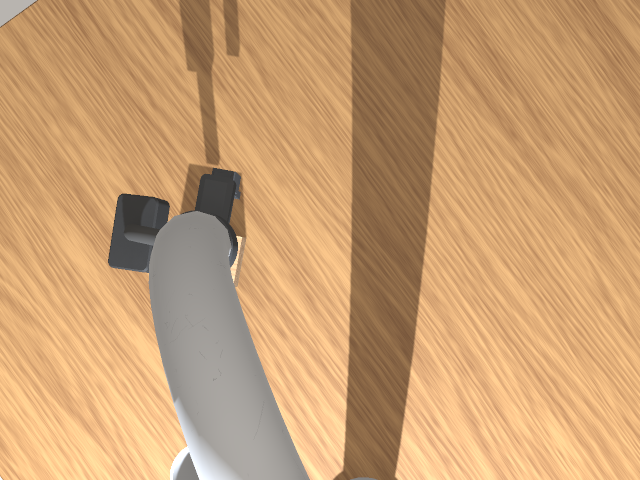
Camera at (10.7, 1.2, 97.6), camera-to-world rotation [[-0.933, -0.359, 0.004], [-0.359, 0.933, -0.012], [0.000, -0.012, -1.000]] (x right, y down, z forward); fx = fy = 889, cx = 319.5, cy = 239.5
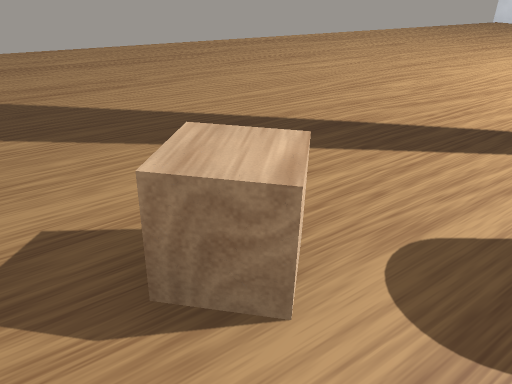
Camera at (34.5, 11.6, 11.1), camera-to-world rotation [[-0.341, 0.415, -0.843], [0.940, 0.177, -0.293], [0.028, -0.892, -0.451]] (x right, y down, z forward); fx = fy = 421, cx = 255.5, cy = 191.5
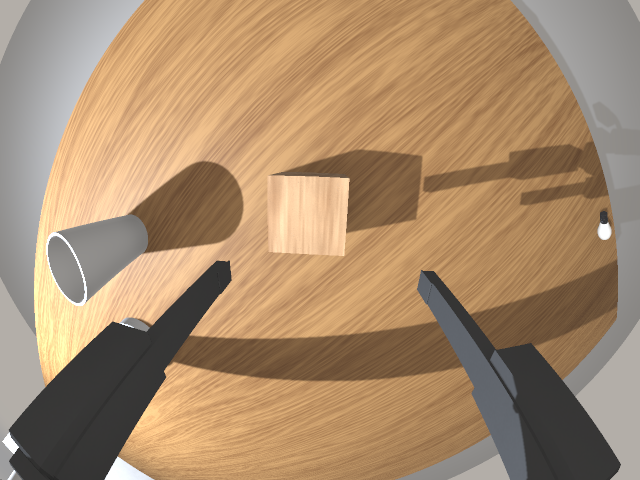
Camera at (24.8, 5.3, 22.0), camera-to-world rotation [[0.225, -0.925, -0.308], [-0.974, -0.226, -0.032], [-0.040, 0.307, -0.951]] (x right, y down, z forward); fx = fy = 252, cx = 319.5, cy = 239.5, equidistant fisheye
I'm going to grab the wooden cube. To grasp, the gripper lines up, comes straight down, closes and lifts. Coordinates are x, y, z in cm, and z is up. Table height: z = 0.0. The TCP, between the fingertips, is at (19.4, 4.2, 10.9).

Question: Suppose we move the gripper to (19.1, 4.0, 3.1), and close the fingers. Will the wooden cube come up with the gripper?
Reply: Yes

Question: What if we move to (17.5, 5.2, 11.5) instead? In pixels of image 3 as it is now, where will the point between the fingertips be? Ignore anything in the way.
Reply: (296, 310)

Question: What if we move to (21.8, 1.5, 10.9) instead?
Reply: (391, 244)
